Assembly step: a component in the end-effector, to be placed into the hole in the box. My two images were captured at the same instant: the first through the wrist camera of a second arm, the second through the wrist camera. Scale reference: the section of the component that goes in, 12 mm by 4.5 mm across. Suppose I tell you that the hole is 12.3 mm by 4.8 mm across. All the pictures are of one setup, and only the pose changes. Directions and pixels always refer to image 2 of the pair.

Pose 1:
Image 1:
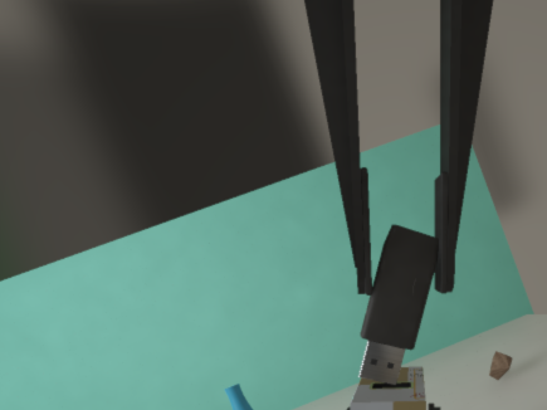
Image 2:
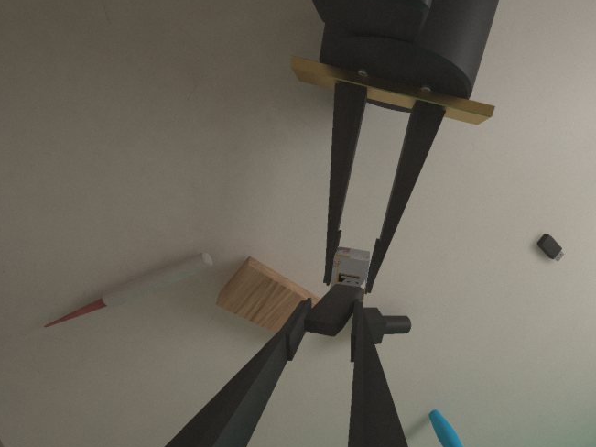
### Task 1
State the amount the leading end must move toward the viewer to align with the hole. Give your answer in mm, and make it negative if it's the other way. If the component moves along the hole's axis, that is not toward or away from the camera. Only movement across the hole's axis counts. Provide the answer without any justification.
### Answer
0.0

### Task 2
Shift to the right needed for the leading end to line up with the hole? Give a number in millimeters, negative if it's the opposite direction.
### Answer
-4.6

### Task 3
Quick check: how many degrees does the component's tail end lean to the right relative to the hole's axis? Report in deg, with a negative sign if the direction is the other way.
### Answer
-15
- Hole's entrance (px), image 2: (348, 279)
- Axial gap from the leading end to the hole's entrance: 2.0 mm

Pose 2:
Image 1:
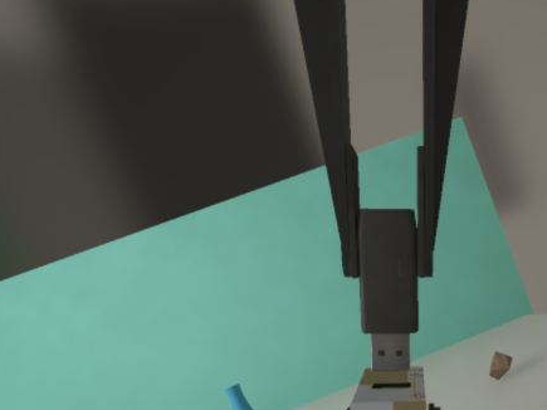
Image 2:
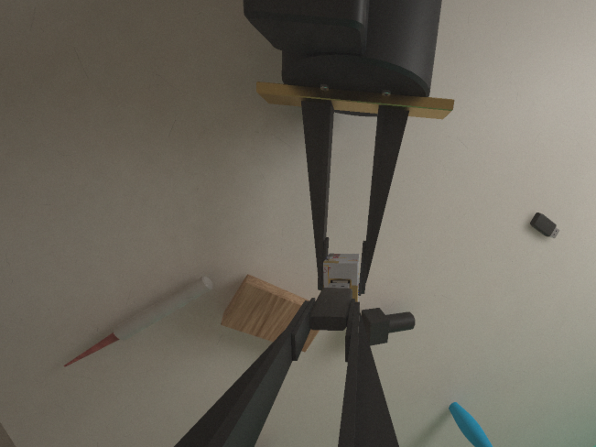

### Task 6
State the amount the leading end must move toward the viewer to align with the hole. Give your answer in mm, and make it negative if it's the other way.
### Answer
0.0

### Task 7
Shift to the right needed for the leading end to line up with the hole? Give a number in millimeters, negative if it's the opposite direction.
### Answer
0.0

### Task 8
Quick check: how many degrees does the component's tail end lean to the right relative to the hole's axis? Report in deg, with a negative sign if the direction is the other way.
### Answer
0
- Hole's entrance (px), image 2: (340, 283)
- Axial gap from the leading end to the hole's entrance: 5.6 mm
